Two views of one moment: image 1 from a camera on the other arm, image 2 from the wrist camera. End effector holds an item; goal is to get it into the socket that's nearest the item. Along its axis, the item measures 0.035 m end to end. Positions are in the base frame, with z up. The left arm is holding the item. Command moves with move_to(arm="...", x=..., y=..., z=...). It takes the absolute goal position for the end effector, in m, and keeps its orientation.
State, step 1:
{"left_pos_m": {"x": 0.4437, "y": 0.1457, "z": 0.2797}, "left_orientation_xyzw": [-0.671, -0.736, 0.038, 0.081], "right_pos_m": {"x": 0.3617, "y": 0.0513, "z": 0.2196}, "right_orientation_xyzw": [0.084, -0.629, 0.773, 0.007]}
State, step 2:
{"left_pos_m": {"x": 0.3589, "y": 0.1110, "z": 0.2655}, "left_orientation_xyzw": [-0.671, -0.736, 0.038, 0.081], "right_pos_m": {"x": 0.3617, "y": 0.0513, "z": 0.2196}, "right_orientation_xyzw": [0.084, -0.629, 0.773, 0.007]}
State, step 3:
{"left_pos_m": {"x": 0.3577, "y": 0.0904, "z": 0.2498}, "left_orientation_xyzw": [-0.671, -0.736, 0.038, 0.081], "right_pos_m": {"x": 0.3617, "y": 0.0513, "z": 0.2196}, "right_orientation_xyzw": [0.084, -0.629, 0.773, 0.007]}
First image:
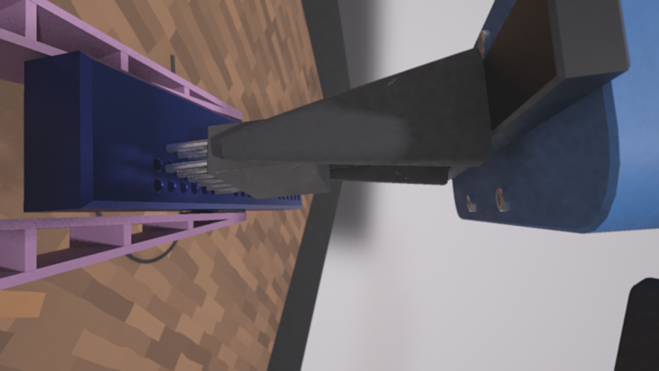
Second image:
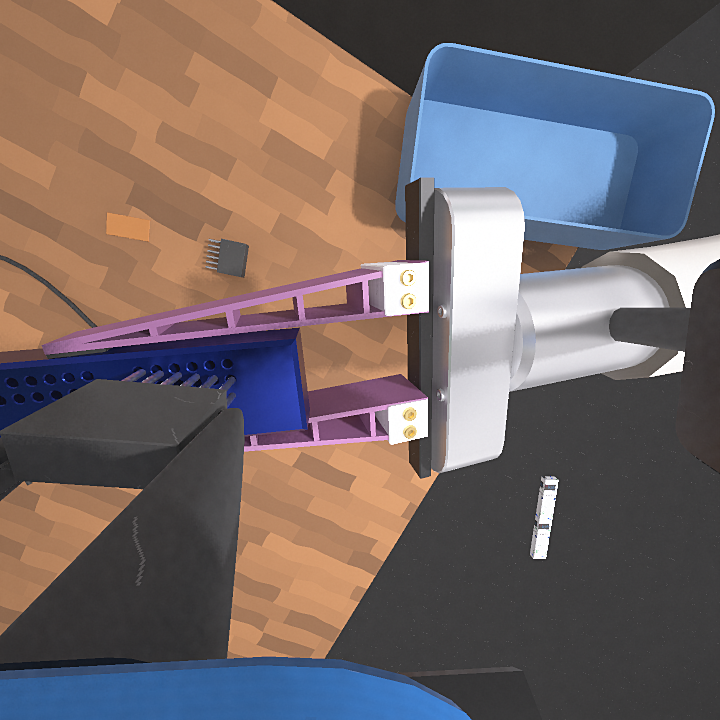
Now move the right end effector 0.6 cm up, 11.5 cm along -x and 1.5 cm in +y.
move_to(arm="right", x=0.2467, y=0.0663, z=0.2256)

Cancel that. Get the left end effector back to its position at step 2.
move_to(arm="left", x=0.3589, y=0.1110, z=0.2655)
